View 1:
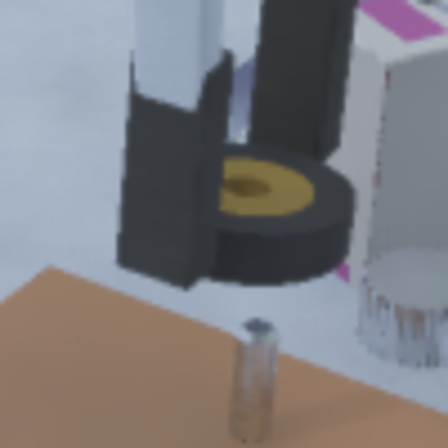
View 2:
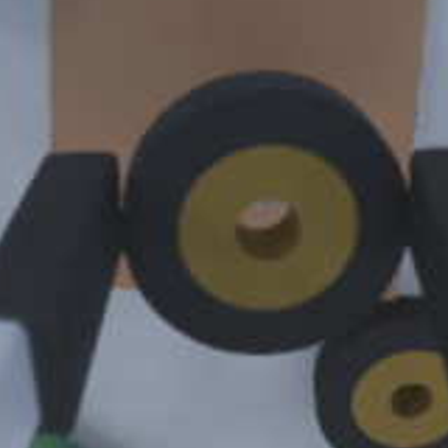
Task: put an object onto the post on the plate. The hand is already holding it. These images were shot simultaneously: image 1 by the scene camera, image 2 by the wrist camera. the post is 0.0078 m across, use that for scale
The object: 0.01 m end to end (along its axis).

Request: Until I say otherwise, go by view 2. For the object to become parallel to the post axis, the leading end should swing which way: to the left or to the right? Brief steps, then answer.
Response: Leading end at x=259, y=200
10 mm back along its center line: x=268, y=230
If it were straight, that would be at x=259, y=230
The difference has a component of 8.7 px to the right
At about 7.76 px/mm, that's 8.7 / 7.76 = 1.1 mm
Its tail end leans asin(1.1 / 10) = 6° that way, so its leading end points to the left
Answer: right

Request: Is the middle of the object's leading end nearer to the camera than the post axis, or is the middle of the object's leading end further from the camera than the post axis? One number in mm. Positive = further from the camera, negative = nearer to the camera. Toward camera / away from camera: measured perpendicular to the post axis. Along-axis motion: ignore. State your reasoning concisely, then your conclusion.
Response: View 2: leading end at x=259, y=200, post at x=261, y=187
View 1: leading end at x=239, y=239, post at x=258, y=326
Let g be the gap along the axis, d the offset away from view 2's camera, and s the offset to the right in view 2
s ≈ -0.2 mm
In view 2 it looks 1.8 mm out along the axis: 0.37 g + 0.93 d = 1.8
In view 1 it looks 14.9 mm out along the axis: 0.84 g - 0.23 d + 0.49 s = 14.9
Solving: g = 16.6 mm, d = -4.7 mm
Answer: -4.7
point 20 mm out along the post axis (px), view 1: x=266, y=230
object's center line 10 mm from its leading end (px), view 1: x=246, y=187
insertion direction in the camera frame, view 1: [0.03, 0.84, 0.54]
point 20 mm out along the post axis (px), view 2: x=261, y=241
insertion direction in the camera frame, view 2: [-0.01, -0.30, 0.95]
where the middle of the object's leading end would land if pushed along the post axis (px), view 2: x=259, y=159
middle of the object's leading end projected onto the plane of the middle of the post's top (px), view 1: x=233, y=319
